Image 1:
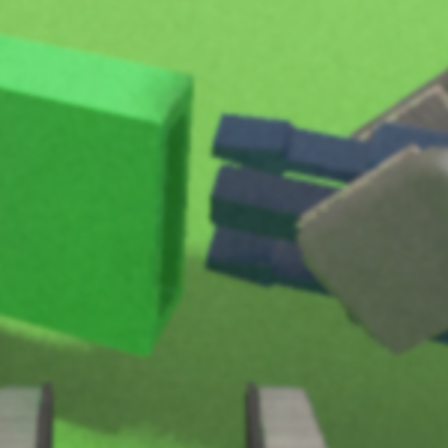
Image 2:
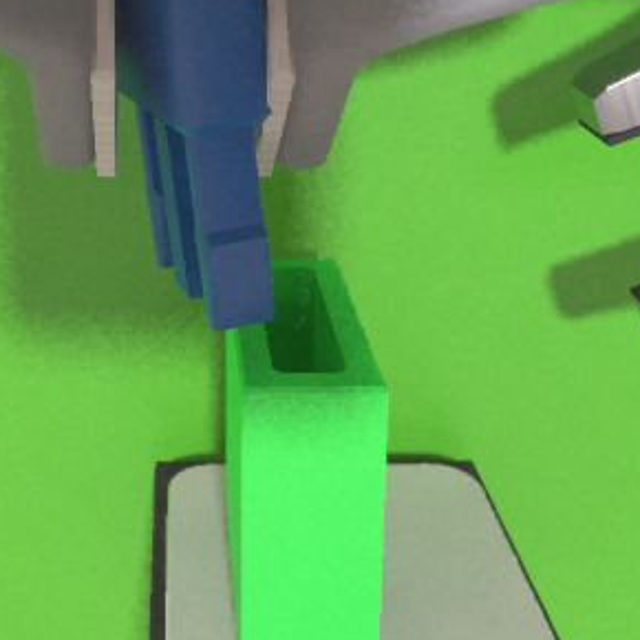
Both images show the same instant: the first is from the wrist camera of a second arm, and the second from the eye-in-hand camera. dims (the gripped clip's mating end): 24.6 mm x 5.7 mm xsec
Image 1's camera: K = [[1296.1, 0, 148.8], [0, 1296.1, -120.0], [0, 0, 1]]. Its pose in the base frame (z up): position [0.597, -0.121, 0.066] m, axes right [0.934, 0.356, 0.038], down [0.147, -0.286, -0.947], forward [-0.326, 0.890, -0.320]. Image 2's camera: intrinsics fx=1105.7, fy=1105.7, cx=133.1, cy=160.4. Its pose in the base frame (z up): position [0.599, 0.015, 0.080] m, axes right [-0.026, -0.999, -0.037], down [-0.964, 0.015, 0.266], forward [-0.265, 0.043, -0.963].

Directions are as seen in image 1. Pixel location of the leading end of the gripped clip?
x=213, y=192
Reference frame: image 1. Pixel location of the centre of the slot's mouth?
x=172, y=216
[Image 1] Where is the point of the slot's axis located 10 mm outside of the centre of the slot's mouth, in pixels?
x=254, y=236
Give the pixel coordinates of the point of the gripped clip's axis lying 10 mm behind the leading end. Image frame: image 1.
x=293, y=209
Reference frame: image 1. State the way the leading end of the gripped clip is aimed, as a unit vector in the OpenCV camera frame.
[-0.97, -0.15, 0.21]
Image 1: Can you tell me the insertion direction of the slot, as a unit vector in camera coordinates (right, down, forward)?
[-0.93, -0.15, 0.33]
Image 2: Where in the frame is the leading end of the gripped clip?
x=210, y=288
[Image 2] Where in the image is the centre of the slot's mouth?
x=295, y=314
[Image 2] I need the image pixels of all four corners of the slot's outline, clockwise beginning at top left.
x=253, y=267, x=313, y=267, x=348, y=372, x=273, y=373
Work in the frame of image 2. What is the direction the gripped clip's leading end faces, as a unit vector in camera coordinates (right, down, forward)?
[0.14, 0.97, 0.22]
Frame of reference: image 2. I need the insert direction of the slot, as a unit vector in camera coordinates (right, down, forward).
[0.03, 0.96, 0.26]
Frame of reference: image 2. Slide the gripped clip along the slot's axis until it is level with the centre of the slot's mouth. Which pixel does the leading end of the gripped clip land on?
x=211, y=311
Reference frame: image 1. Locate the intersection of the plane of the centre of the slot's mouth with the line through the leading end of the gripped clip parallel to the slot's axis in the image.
x=194, y=188
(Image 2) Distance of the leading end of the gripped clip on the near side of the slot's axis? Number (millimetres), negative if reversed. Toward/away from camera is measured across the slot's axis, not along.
-0.4
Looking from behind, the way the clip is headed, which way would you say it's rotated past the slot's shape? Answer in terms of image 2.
Counterclockwise.
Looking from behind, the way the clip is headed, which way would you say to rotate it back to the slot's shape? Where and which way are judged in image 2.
Clockwise.
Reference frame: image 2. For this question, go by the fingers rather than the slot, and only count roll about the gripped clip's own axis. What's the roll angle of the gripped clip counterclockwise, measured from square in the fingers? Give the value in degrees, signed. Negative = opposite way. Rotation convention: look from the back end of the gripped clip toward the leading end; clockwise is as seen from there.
12
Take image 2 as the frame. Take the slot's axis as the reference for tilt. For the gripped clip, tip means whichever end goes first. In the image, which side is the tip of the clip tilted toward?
Right
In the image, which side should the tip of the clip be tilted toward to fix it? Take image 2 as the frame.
Left
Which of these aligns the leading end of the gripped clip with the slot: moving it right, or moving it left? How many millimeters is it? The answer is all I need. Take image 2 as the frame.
right, 8.2 mm
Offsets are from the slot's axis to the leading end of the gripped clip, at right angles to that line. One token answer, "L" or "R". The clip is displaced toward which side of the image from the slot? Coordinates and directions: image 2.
L
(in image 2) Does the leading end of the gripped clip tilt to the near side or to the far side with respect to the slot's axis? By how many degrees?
near side, 2°
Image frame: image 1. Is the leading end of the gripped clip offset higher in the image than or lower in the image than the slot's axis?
higher
